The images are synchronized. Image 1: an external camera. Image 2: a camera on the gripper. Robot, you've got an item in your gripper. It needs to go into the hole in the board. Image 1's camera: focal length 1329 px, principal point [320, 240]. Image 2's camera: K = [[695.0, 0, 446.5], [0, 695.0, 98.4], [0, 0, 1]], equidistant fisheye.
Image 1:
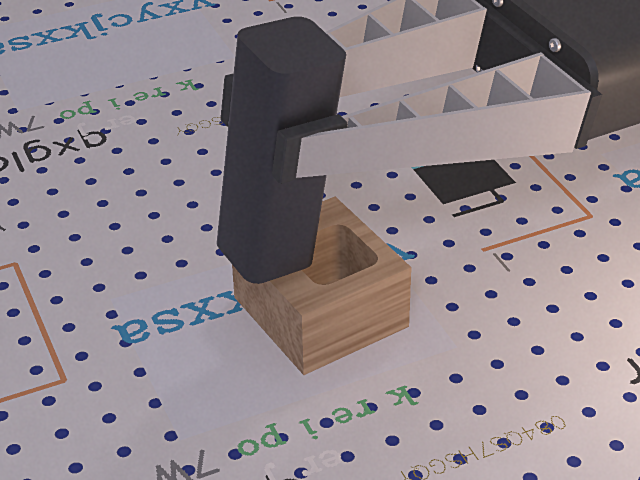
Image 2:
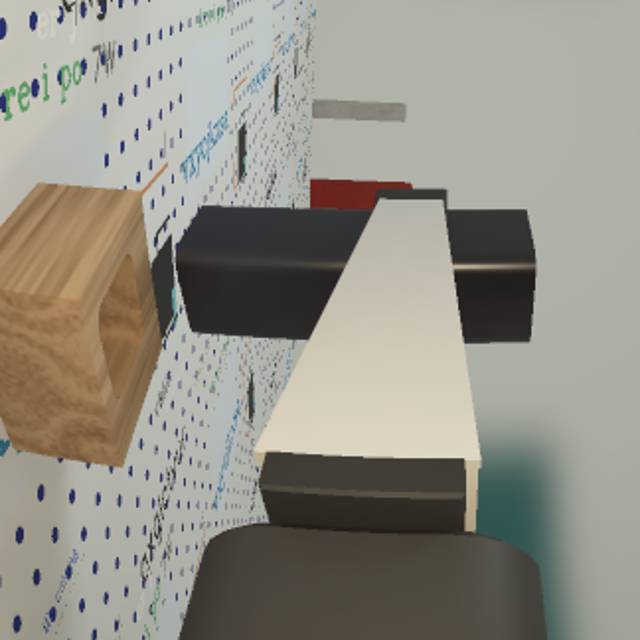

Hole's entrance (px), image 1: [331, 253]
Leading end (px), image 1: [264, 251]
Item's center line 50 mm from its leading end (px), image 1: [278, 144]
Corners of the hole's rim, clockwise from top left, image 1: [279, 247], [341, 221], [383, 260], [319, 288]
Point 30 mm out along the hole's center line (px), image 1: [330, 192]
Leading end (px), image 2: [198, 268]
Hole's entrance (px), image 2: [122, 325]
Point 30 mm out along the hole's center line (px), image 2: [238, 336]
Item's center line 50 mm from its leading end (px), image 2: [374, 275]
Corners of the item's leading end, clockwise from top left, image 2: [206, 198], [221, 281], [193, 340], [172, 252]
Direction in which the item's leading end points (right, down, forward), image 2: [-1.00, 0.00, 0.00]
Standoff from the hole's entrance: 14.2 mm
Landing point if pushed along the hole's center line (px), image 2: [151, 264]
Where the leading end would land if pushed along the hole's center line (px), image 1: [265, 280]

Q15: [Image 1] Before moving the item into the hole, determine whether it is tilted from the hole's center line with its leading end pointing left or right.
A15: Left

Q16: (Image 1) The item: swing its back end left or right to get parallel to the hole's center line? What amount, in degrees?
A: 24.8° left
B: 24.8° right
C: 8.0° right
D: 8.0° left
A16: D

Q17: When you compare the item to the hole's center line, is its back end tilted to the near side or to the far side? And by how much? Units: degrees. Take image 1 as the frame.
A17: Near side, 1.2°

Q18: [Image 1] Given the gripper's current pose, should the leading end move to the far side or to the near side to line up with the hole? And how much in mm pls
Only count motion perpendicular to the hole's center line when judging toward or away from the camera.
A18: Far side, 14.4 mm

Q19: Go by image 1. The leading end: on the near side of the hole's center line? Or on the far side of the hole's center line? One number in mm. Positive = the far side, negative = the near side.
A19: -14.4

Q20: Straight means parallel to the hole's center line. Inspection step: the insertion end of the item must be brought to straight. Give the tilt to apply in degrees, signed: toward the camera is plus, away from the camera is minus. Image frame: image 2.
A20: 8.1°

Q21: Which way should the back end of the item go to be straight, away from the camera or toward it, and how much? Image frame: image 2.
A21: Away from the camera, 8.1 degrees.
